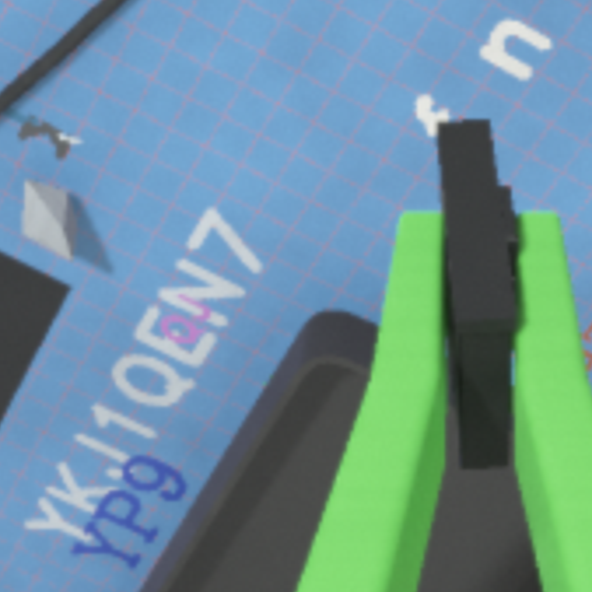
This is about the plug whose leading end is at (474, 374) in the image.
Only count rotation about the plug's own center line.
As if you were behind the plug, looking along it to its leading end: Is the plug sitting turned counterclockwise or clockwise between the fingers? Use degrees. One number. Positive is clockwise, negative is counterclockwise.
-5
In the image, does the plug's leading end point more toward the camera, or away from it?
Away
